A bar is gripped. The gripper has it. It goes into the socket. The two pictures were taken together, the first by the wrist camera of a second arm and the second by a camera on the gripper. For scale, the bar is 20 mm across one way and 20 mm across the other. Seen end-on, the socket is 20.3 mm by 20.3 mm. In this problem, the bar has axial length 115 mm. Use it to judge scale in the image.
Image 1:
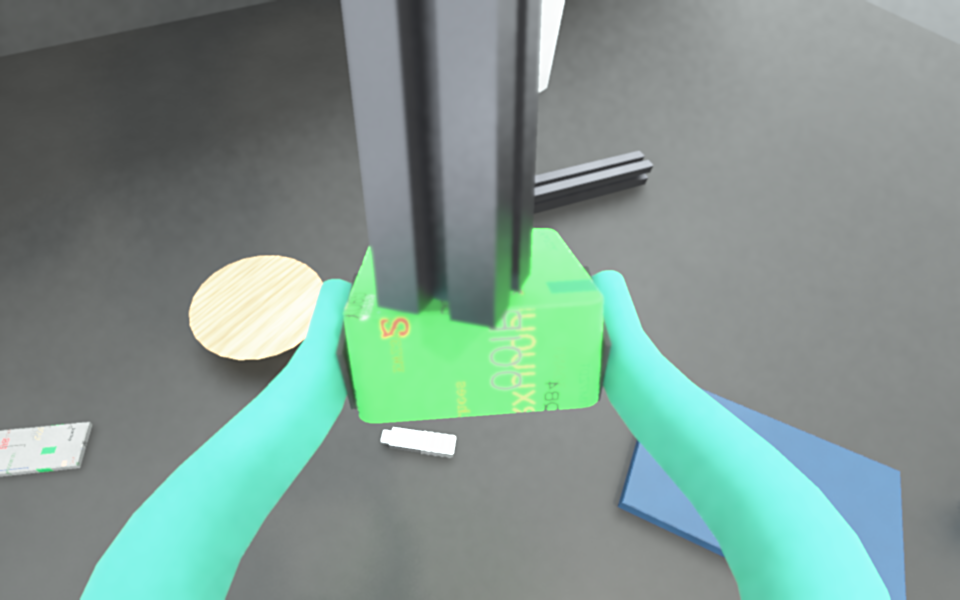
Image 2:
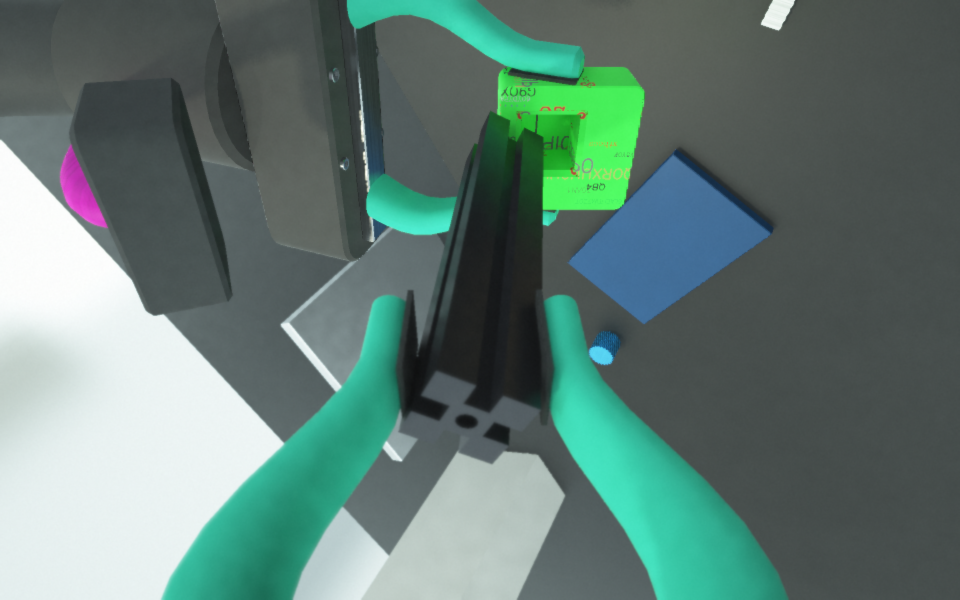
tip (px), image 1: [458, 289]
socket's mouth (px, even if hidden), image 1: [456, 275]
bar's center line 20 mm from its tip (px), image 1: [454, 173]
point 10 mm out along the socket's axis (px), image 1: [453, 226]
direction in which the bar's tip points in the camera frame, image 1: [0.01, 0.88, 0.48]
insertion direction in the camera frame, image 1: [0.04, 0.92, 0.39]
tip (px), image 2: [504, 149]
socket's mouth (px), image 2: [549, 145]
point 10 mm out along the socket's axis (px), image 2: [552, 157]
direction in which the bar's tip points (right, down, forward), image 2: [0.09, -0.65, 0.76]
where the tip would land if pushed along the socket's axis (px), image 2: [503, 145]
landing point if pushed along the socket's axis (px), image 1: [459, 307]

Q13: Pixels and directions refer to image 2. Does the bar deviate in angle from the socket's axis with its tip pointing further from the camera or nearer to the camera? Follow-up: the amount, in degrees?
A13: 0°

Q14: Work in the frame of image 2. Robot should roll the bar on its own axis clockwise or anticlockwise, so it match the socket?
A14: anticlockwise

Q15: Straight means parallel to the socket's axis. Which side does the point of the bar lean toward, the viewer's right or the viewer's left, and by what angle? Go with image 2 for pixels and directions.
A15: The viewer's right, 6°

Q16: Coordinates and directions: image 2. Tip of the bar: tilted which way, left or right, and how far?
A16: 6° to the right

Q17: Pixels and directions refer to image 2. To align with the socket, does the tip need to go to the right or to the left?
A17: right

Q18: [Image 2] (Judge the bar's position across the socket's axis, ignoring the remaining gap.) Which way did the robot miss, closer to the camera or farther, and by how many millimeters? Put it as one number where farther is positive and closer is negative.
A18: -4 mm

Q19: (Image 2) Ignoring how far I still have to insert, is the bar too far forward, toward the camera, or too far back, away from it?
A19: It's too far forward.

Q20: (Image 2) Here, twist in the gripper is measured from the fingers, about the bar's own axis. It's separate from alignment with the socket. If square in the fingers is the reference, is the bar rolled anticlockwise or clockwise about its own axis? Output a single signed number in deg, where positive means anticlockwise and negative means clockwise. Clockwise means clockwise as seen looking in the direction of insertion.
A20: -24

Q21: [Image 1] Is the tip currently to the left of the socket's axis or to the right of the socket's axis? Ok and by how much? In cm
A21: 0.0 cm

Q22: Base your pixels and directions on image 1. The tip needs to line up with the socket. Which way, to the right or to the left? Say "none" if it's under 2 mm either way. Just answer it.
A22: none
